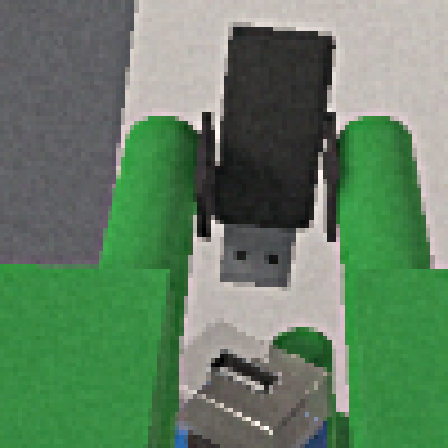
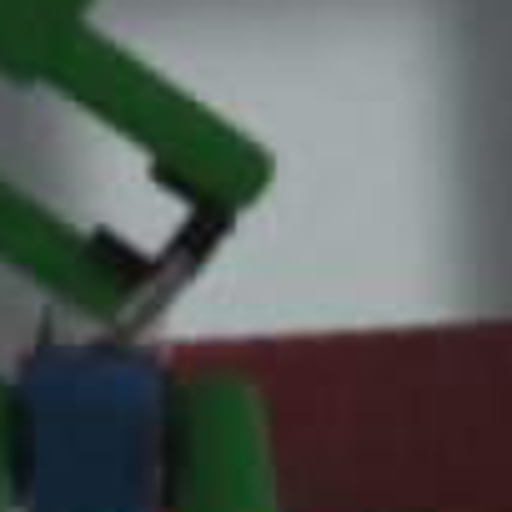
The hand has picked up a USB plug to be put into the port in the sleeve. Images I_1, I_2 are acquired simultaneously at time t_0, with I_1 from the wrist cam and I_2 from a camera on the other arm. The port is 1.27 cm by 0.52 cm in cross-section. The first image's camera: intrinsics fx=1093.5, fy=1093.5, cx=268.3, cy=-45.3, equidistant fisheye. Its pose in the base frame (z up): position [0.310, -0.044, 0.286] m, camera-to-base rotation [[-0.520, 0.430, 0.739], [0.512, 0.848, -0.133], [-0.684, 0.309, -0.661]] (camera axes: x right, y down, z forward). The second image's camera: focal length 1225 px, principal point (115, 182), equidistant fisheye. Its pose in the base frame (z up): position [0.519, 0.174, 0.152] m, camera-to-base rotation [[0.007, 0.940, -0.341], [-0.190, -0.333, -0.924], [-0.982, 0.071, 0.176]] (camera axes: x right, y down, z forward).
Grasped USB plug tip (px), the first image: (253, 279)
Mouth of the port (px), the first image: (243, 372)
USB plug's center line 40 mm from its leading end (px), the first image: (279, 61)
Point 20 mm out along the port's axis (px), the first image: (240, 293)
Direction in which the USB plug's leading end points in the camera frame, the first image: [-0.11, 0.97, 0.24]
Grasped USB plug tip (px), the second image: (147, 308)
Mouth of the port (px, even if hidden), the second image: (108, 371)
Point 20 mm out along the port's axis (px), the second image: (123, 305)
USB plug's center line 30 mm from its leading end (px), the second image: (198, 233)
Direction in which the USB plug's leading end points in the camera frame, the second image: [-0.34, 0.38, -0.86]
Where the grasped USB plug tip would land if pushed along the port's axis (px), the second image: (134, 375)
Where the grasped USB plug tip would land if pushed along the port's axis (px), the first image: (255, 359)
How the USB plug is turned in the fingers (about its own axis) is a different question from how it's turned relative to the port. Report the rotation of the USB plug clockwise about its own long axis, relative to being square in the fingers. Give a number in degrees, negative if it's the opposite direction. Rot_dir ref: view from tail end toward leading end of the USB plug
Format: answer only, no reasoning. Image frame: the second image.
-1
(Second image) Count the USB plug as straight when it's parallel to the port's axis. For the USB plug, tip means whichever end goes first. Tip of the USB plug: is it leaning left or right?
Left.
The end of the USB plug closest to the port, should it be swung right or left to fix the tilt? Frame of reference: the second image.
It should be swung right.
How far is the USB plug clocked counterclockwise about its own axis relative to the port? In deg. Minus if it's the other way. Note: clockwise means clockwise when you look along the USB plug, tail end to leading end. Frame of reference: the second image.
+33
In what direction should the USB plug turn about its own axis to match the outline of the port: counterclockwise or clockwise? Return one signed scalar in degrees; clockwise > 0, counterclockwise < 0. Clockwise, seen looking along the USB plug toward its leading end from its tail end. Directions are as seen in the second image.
+33
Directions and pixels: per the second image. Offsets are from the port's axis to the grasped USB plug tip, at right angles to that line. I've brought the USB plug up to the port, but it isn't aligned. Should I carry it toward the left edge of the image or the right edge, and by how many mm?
The left edge, 4.1 mm
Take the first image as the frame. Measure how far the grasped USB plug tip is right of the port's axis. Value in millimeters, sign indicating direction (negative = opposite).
+2.3
